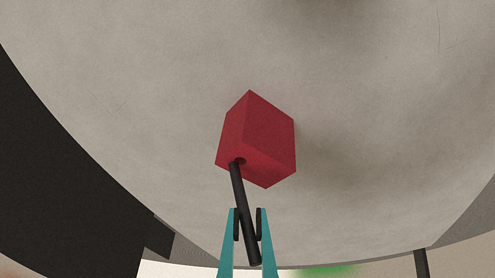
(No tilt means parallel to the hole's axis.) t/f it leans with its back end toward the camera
true

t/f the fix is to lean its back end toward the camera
false

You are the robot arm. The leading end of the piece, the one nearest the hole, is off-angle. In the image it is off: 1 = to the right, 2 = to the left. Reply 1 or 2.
2

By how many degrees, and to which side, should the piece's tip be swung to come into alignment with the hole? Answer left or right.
17 degrees, right

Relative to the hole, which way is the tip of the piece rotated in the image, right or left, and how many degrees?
Left, 17 degrees

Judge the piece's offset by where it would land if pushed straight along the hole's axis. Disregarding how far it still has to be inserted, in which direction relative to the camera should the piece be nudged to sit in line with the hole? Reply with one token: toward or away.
toward

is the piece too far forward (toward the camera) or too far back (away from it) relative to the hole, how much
too far back, 3.0 mm

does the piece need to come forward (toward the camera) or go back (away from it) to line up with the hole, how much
forward, 3.0 mm

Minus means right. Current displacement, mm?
3.9 mm

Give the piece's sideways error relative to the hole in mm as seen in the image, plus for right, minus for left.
-3.9 mm

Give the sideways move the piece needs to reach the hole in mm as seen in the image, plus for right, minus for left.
+3.9 mm
